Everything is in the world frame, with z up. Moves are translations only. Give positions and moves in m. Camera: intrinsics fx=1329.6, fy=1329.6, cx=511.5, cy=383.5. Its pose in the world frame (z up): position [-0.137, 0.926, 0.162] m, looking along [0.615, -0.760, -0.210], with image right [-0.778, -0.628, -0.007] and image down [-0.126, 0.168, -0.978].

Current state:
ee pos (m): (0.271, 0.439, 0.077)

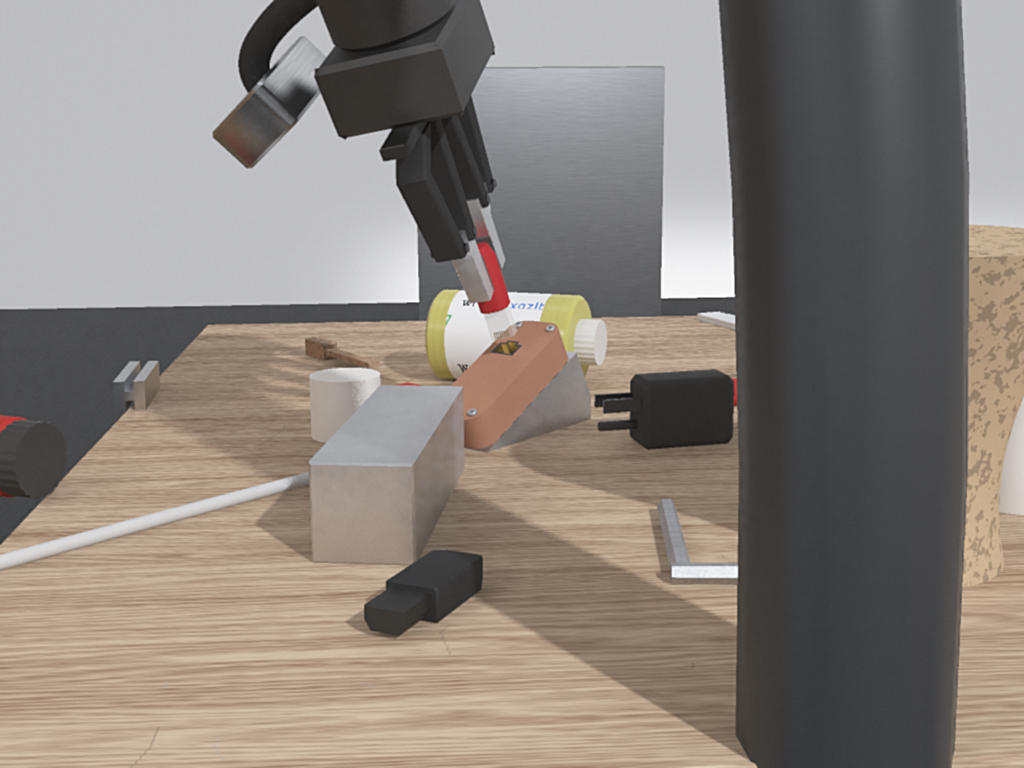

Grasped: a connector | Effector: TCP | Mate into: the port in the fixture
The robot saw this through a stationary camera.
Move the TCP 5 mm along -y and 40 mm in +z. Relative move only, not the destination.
(0.000, -0.005, 0.040)
